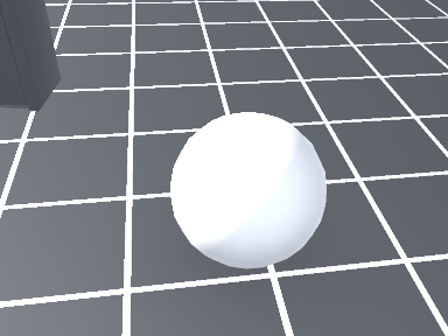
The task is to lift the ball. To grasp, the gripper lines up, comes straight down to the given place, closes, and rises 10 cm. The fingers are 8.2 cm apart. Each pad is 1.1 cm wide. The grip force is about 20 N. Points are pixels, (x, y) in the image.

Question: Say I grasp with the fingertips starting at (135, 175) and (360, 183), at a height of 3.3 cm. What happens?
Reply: It's held firmly, and lifts cleanly.
